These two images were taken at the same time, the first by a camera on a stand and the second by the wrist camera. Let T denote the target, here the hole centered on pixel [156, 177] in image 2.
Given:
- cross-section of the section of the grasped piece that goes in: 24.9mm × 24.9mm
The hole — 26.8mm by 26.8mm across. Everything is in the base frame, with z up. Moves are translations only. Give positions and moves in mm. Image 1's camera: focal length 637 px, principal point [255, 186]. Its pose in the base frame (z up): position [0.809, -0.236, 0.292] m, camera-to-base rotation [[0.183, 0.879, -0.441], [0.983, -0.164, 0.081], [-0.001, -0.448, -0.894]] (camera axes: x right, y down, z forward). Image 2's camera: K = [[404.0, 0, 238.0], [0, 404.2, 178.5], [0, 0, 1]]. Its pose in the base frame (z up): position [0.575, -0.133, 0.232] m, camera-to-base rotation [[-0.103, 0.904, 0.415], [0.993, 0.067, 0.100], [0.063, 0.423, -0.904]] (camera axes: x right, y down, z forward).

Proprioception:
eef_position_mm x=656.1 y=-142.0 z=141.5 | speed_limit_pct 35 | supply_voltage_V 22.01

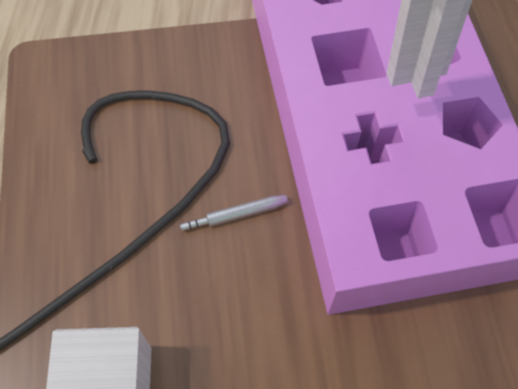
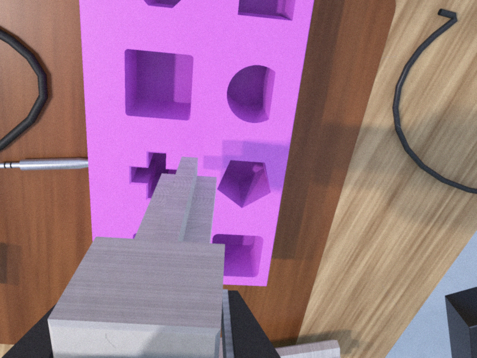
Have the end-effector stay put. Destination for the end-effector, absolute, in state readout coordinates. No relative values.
x=656.1 y=-142.0 z=141.5
